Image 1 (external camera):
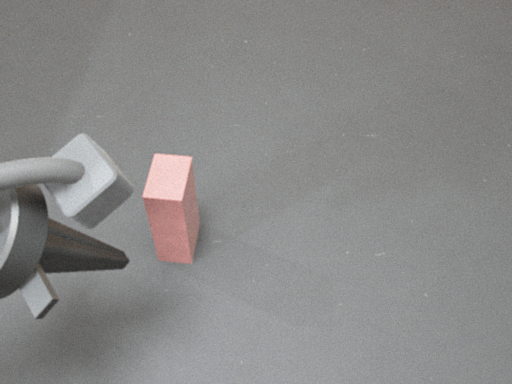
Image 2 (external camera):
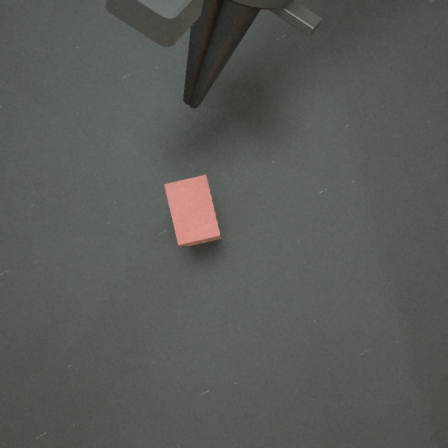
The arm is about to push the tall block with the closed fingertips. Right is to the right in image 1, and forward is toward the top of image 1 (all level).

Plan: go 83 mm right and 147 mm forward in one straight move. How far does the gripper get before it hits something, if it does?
About 60 mm
